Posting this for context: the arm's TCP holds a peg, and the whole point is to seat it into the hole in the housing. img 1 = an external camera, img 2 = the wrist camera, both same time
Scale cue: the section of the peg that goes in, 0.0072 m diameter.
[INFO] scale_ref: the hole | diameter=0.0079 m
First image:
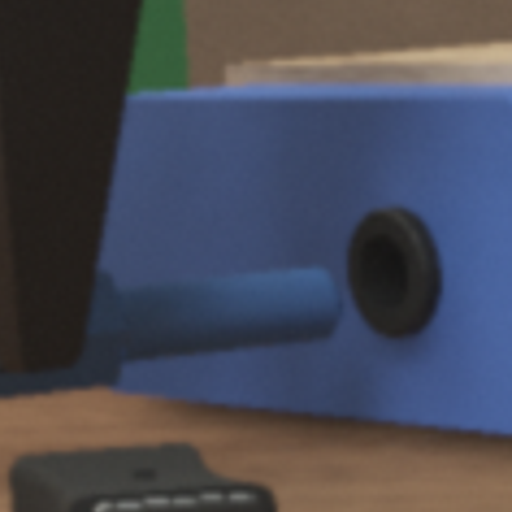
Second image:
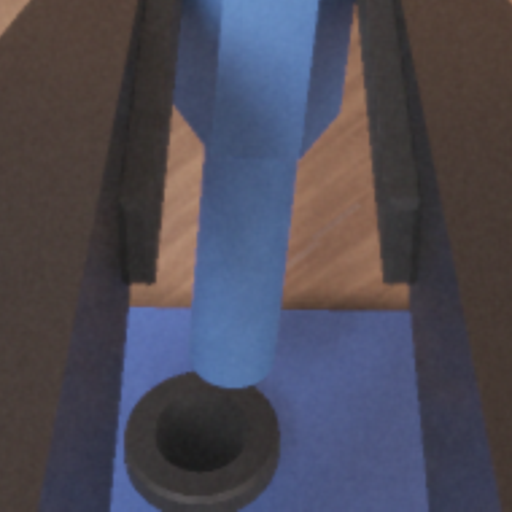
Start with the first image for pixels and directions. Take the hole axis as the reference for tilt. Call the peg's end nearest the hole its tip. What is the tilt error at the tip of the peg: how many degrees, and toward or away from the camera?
5° toward the camera

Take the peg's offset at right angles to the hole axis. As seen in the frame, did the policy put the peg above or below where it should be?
Below

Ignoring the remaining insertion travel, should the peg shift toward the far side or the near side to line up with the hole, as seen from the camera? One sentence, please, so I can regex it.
It should shift toward the near side.

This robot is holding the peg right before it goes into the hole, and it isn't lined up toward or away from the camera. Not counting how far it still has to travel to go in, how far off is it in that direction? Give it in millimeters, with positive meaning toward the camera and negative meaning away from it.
-2.6 mm
